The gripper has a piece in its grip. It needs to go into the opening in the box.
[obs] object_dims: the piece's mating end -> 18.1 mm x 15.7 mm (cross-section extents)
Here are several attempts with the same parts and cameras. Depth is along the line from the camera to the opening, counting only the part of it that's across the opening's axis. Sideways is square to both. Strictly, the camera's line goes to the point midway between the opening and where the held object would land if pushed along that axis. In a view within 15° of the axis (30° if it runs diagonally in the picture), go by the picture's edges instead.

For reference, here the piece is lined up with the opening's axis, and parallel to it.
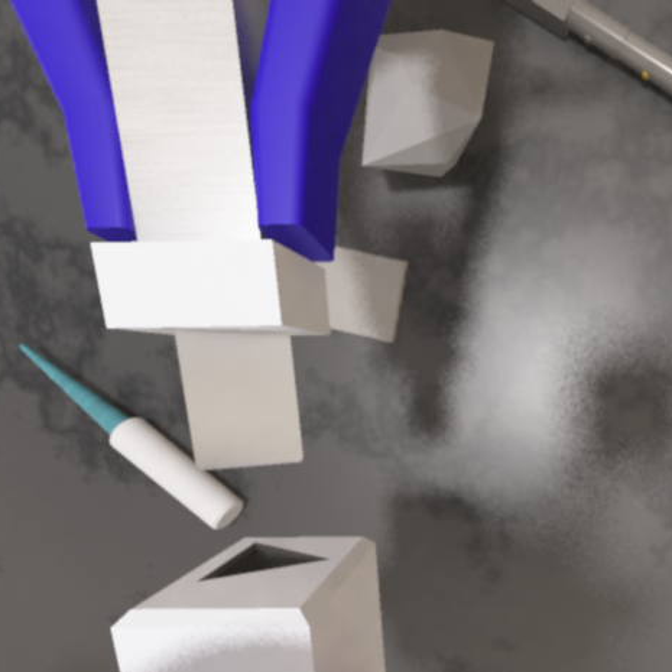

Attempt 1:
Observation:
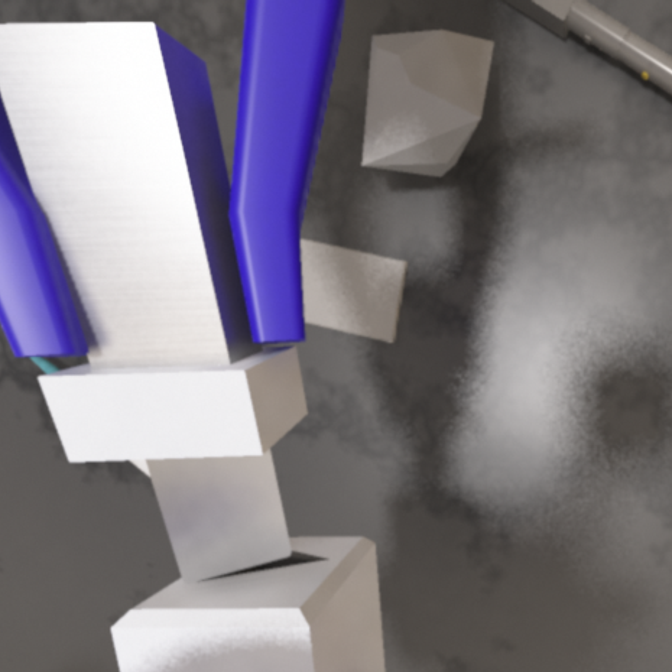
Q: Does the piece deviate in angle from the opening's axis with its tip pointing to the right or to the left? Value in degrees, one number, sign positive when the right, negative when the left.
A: 5
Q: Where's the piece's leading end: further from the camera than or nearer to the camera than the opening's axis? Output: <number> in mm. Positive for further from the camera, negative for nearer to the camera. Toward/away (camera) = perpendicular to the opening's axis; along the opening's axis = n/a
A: -6.4
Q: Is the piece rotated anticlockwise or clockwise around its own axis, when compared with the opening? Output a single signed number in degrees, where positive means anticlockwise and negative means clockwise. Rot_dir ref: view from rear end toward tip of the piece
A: 3
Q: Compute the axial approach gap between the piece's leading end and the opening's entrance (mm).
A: 3.0 mm
